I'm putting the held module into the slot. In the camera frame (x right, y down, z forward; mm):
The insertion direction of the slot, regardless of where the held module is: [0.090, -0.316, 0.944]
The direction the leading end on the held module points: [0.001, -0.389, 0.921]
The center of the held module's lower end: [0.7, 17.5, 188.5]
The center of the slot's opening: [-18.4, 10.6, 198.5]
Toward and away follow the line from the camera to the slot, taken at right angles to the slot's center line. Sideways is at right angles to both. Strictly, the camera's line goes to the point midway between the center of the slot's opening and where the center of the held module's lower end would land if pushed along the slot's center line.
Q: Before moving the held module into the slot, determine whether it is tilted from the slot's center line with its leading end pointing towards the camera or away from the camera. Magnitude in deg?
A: 3 degrees towards
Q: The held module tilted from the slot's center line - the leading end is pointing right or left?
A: left
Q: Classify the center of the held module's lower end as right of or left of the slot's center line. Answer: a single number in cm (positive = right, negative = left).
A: 2.01
